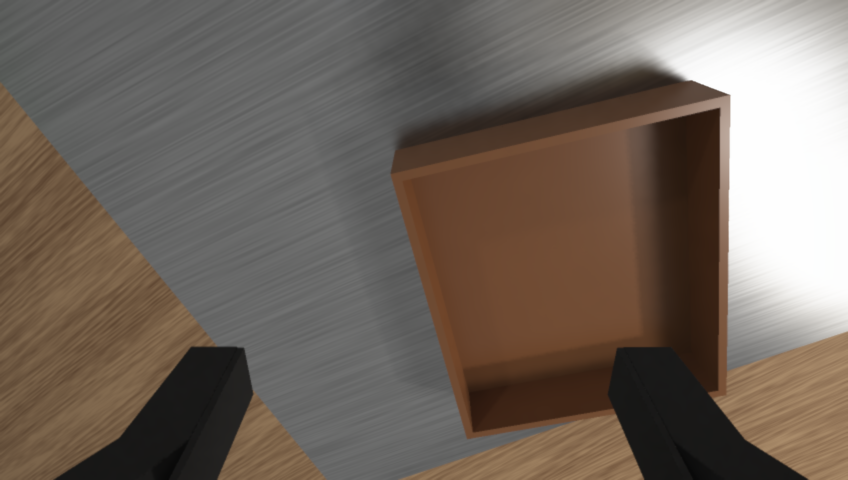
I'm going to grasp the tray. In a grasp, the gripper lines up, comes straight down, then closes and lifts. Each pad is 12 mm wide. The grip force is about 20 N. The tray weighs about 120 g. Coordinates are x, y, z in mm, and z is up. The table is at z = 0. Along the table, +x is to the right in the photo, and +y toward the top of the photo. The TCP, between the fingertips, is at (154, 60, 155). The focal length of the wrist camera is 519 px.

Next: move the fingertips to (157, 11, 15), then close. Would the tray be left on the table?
No.

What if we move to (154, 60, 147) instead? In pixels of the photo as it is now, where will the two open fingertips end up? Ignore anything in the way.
(260, 345) and (599, 346)

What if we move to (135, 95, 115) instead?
(202, 144) and (502, 143)
